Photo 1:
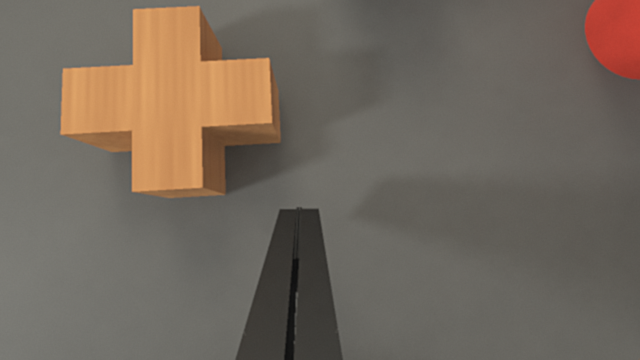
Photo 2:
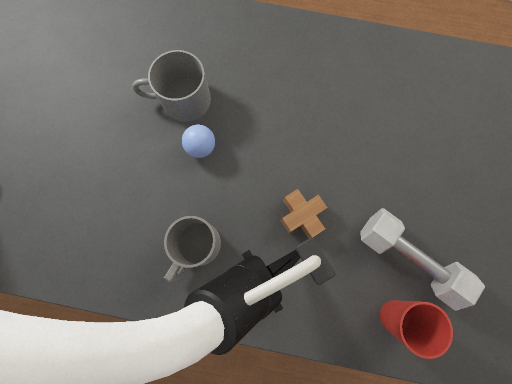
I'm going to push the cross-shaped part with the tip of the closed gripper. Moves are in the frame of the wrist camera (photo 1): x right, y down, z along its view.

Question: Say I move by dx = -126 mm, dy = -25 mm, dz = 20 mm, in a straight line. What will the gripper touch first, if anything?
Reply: The cross-shaped part

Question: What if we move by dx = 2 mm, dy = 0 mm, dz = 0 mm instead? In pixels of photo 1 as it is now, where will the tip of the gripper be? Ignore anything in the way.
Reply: [304, 223]

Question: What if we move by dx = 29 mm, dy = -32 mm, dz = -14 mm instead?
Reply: [379, 136]

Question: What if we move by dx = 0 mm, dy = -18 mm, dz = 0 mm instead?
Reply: [300, 177]

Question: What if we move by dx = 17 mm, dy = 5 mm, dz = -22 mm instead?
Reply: [346, 245]

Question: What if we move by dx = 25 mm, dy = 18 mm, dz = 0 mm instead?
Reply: [363, 267]
